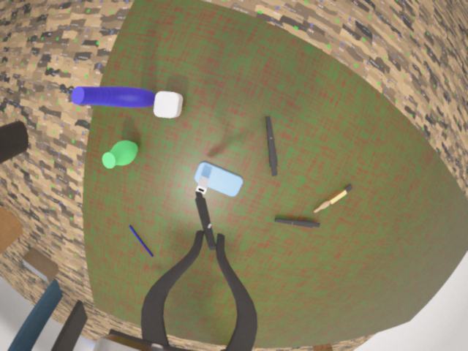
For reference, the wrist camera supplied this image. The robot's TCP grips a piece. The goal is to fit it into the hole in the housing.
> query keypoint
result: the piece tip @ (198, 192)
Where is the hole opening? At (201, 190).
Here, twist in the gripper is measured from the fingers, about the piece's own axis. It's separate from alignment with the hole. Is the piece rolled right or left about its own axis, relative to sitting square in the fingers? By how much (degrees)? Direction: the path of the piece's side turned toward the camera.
Can't tell exactly from this view: somewhere between 19 degrees left and 23 degrees right. A closer look or another angle would help.
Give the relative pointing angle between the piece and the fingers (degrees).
17 degrees
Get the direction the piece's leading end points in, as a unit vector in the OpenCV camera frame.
[-0.28, -0.47, 0.84]
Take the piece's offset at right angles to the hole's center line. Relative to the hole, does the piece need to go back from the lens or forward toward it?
Back from the lens, 4.0 mm.
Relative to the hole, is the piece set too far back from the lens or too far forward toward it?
Too far forward toward the lens, 4.0 mm.
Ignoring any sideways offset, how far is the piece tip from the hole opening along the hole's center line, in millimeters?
Hard to tell from this far: probably 0 to 22 mm. A closer look would settle it.
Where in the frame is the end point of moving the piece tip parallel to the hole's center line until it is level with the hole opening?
(200, 186)
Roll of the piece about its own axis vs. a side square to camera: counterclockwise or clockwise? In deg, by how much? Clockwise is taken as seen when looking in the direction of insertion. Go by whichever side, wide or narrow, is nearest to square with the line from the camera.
Hard to tell from this view: somewhere between 34 degrees clockwise and 8 degrees counterclockwise. I'd look again from closer, or from another side.
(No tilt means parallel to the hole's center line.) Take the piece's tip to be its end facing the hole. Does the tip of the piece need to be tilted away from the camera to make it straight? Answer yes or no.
yes
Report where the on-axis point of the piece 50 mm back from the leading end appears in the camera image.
(206, 223)
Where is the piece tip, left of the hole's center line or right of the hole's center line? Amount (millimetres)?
left, 2.1 mm
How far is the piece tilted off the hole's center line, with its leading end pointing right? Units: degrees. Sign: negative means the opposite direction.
-16
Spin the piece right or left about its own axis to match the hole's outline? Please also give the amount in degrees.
Hard to tell from this view: somewhere between 15 degrees left and 27 degrees right. A closer look or another angle would help.
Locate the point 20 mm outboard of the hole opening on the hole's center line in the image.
(199, 197)
